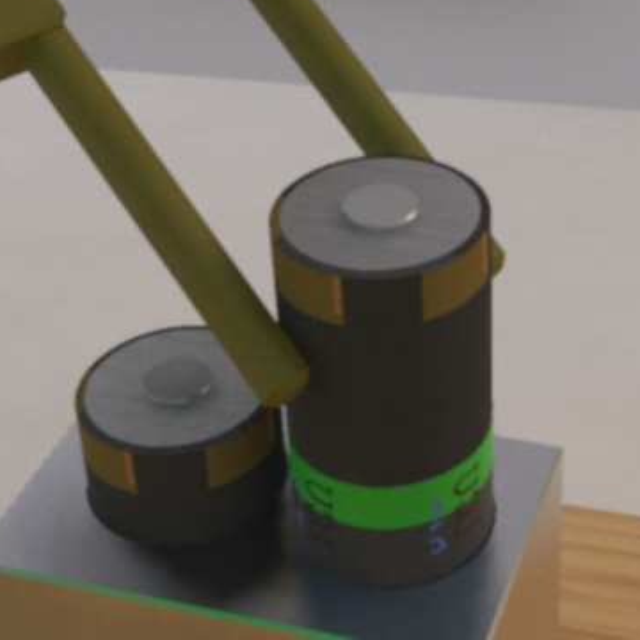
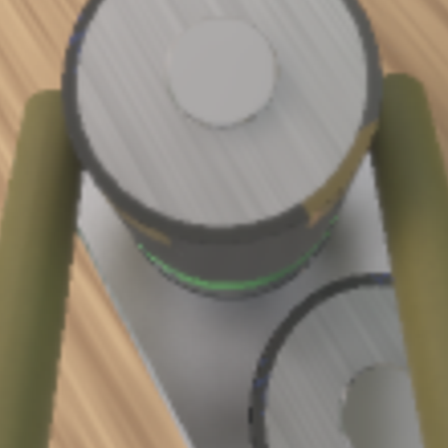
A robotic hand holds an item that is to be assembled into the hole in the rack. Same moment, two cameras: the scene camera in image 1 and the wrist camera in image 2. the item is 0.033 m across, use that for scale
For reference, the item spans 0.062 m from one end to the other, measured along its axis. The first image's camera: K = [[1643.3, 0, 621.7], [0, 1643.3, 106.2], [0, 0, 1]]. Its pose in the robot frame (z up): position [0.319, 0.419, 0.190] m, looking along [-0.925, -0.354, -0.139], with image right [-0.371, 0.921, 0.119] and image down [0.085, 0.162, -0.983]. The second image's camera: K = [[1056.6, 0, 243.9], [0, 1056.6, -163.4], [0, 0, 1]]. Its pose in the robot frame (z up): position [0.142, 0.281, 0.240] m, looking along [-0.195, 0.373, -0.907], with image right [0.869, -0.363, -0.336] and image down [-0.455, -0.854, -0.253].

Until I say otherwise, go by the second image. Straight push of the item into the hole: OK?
Yes. It's lined up and straight, so slide it straight in.
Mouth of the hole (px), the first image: [395, 514]
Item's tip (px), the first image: [395, 512]
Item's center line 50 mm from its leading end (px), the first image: [383, 271]
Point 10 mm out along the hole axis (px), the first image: [393, 469]
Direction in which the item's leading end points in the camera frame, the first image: [-0.03, 0.86, 0.51]
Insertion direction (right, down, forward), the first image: [-0.04, 0.86, 0.51]
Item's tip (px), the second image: [231, 180]
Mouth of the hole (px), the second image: [231, 180]
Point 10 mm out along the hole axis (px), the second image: [230, 167]
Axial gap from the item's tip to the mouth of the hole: 0 mm
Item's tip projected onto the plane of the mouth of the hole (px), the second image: [231, 180]
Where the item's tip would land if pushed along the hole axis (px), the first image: [395, 513]
